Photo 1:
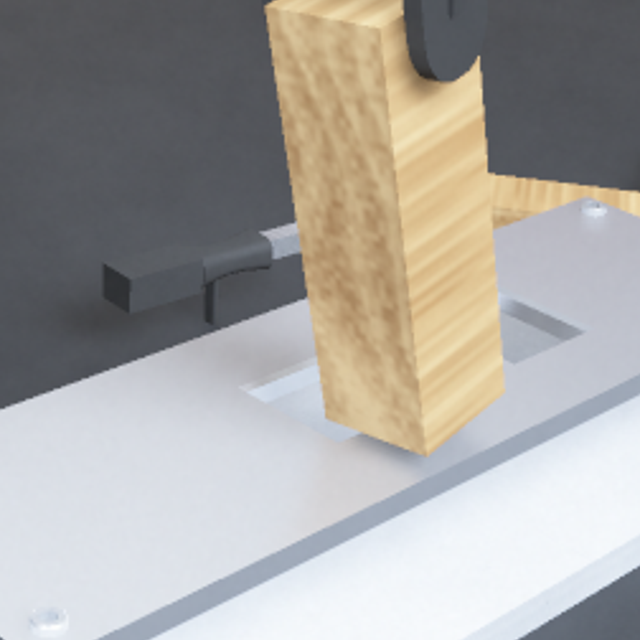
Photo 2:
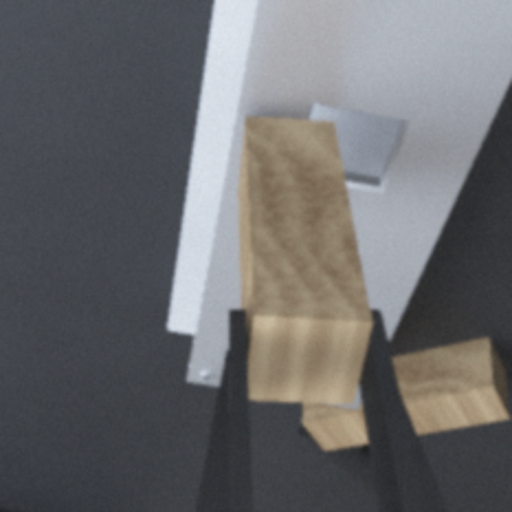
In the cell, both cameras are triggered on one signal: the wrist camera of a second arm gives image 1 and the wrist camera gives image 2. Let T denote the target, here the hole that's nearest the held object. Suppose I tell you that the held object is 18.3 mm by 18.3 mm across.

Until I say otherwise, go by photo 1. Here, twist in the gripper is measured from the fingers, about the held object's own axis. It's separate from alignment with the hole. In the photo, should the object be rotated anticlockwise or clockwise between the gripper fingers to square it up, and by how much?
It should be rotated 4° anticlockwise between the fingers.
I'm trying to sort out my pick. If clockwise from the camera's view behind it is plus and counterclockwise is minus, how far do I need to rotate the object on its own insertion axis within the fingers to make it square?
-4°
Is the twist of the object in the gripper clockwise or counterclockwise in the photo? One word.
clockwise
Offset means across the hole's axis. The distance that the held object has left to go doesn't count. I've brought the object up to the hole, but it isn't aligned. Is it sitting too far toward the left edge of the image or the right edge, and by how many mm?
The right edge, 12 mm
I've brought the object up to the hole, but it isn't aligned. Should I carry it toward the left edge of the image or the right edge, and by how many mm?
The left edge, 12 mm
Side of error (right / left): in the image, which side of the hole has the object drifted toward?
Right
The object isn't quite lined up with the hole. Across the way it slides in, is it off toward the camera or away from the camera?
toward
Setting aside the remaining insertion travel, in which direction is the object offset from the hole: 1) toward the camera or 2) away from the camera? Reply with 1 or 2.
1
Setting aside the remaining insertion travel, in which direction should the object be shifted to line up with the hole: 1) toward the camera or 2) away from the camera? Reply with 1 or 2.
2
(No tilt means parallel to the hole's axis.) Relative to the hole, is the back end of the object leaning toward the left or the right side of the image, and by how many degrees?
Toward the left side, 11 degrees
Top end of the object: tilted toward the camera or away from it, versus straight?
Toward
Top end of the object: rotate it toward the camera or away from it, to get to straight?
Away
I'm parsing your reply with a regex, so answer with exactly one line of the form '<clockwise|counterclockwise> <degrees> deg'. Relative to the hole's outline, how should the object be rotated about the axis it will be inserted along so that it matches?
clockwise 4 deg
